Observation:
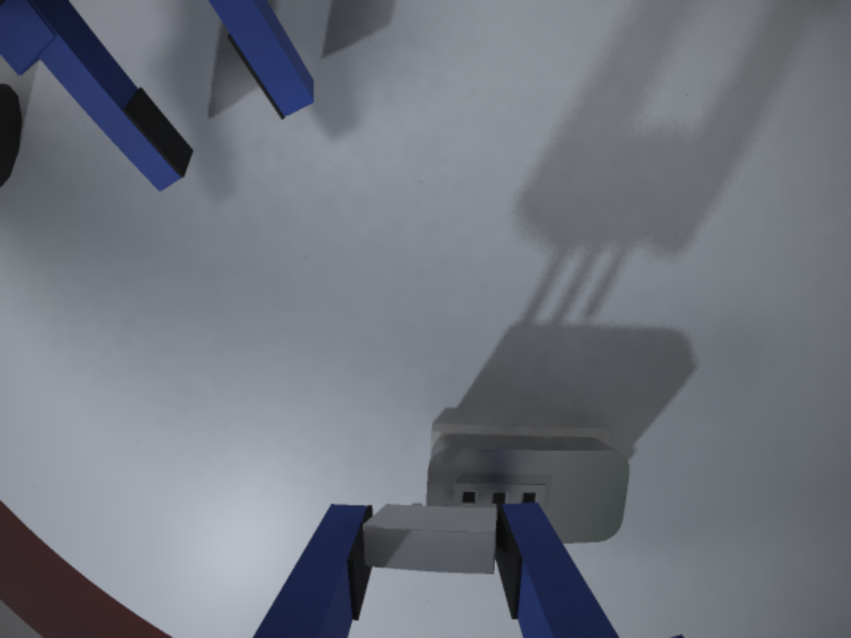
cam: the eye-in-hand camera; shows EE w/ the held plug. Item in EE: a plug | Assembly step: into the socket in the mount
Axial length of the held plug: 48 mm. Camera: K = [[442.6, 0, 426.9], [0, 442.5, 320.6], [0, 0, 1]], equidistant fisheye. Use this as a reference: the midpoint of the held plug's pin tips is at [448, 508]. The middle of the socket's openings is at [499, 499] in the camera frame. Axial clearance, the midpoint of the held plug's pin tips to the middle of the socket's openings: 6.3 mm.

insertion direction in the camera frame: [0.06, 0.06, 1.00]
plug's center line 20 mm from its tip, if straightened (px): [448, 529]
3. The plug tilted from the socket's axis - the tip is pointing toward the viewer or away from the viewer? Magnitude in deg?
away, 7°
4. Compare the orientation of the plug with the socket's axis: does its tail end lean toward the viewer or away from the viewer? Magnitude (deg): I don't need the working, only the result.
toward, 7°
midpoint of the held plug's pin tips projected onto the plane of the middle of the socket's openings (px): [449, 503]
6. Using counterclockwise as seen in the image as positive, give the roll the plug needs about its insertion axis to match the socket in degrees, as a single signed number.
-3
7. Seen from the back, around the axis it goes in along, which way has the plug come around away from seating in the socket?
Counterclockwise
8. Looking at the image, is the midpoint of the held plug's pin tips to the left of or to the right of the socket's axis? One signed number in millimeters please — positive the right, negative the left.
-19.9
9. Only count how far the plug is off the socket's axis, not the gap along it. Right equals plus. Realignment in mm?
19.9 mm
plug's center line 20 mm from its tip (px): [441, 523]
